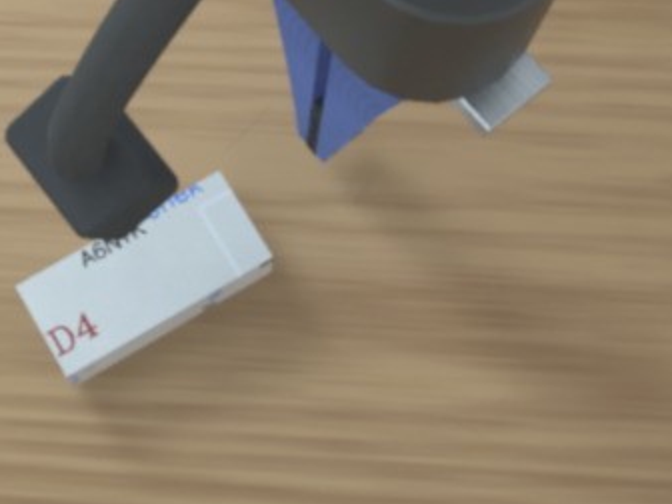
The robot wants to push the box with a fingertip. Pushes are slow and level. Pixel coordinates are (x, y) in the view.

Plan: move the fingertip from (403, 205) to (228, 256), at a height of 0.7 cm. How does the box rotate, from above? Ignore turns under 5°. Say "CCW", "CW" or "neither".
neither
